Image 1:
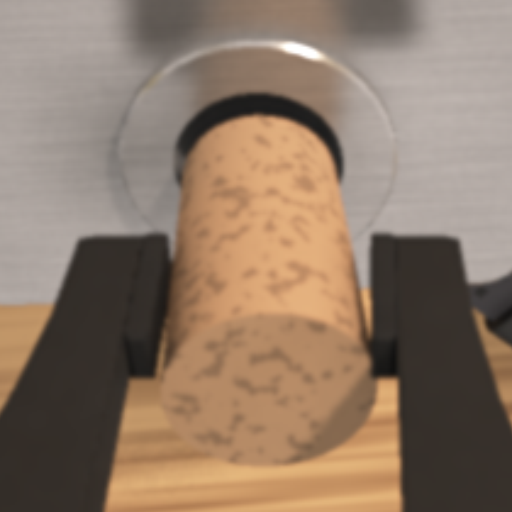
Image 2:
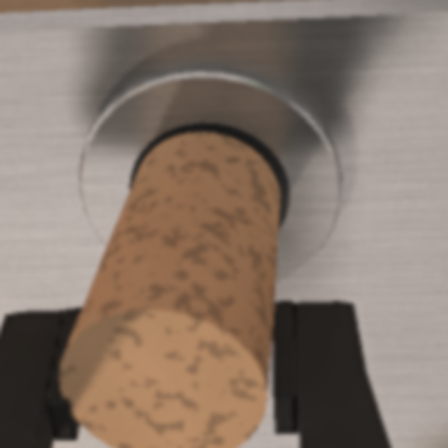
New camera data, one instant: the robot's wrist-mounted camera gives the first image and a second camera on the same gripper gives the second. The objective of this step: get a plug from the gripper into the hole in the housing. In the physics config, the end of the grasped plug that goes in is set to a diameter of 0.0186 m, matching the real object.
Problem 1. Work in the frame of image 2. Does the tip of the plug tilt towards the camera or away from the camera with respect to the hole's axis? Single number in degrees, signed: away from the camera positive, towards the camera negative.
-0.6

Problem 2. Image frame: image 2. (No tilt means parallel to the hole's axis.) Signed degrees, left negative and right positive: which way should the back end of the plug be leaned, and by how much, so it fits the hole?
+2.5°

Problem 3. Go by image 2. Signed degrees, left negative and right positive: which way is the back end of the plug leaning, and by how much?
-2.5°
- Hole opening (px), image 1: (258, 165)
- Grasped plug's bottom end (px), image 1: (259, 181)
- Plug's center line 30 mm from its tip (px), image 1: (268, 369)
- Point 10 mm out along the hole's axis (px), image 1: (257, 220)
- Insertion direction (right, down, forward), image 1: [-0.04, -0.65, 0.76]
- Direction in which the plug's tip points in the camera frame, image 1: [-0.09, -0.65, 0.76]
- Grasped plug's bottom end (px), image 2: (207, 196)
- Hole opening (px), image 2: (209, 194)
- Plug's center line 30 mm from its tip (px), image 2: (168, 368)
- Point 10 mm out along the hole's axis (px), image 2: (202, 243)
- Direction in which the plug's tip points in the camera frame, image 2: [0.09, -0.65, 0.75]
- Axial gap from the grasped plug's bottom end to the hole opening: 2 mm
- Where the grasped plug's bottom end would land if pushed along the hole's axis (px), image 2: (208, 188)
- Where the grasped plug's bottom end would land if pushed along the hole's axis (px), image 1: (259, 171)
